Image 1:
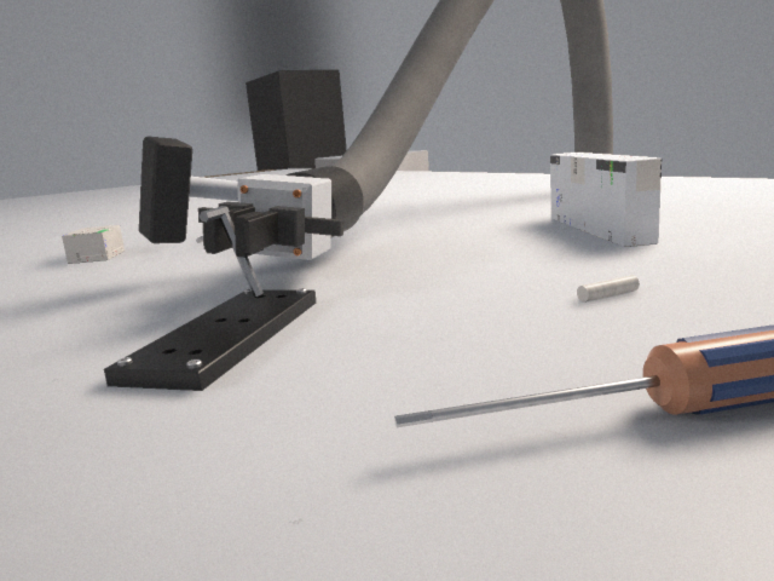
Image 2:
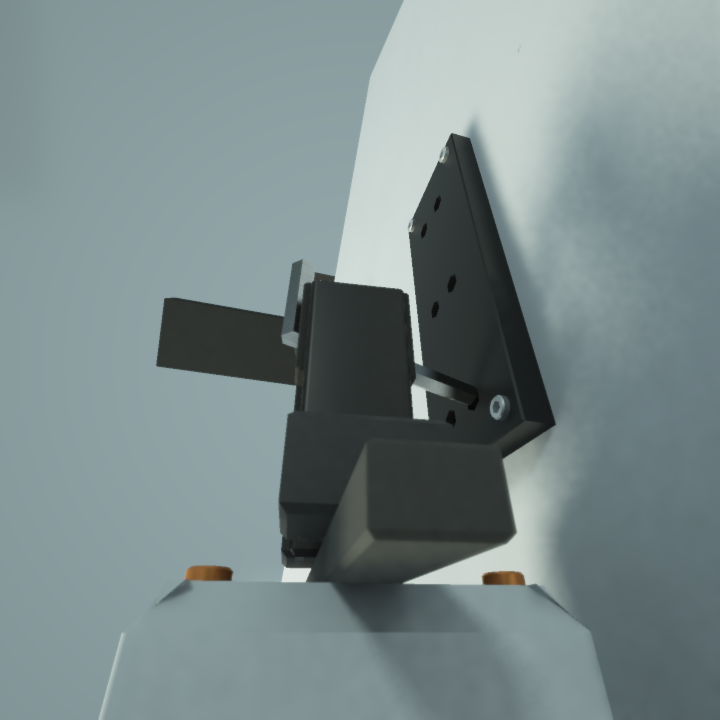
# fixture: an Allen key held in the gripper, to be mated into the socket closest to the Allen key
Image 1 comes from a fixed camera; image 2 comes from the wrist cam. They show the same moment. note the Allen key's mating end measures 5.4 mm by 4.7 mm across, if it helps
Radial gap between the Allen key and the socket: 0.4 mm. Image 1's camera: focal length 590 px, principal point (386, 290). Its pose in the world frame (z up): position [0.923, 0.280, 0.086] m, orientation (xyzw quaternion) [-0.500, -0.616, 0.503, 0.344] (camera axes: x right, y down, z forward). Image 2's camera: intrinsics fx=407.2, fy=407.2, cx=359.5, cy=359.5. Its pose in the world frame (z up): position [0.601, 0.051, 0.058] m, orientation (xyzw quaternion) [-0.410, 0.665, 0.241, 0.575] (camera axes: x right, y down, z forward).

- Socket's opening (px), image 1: (260, 296)
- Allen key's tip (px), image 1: (259, 295)
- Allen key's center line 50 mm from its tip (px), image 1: (220, 207)
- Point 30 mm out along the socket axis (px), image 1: (252, 241)
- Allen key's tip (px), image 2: (469, 395)
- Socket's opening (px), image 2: (472, 399)
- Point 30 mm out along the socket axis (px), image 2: (355, 382)
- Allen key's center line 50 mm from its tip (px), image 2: (284, 324)
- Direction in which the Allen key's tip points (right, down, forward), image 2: [0.84, 0.31, 0.45]
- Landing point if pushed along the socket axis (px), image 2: (472, 396)
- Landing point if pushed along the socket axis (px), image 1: (259, 296)
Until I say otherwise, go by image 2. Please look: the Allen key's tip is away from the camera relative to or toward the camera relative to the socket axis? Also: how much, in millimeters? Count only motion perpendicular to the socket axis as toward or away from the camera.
Away, 0.2 mm
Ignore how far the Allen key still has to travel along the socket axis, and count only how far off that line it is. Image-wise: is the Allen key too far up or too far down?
Too far up
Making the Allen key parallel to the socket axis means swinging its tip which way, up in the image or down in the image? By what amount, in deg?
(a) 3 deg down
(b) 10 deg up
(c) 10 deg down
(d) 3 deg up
b
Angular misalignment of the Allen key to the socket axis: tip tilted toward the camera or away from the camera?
Away
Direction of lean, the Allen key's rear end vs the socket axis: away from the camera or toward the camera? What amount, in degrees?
Toward, 15 deg
